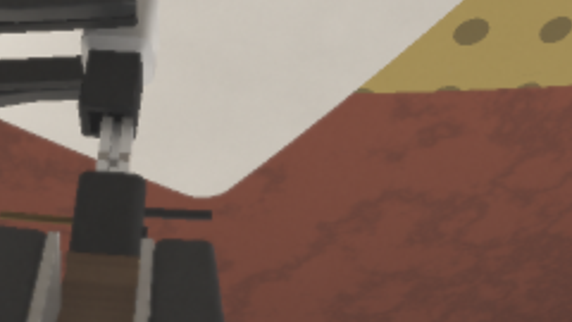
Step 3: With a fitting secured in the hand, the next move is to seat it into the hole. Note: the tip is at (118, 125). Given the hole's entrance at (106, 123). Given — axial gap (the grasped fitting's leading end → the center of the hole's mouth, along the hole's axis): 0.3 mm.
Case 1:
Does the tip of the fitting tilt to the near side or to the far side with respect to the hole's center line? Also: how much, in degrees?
0°
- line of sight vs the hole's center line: 53°
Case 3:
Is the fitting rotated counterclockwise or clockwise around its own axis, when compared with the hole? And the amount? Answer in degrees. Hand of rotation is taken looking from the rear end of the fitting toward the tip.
Unclear from this view: somewhere between 15° clockwise and 16° counterclockwise. I'd look again from closer, or from another side.
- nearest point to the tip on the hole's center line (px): (106, 125)
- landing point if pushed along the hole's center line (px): (118, 124)
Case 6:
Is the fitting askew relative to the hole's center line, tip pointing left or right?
left
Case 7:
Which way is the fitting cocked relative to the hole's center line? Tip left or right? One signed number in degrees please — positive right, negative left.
-3
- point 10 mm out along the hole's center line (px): (96, 179)
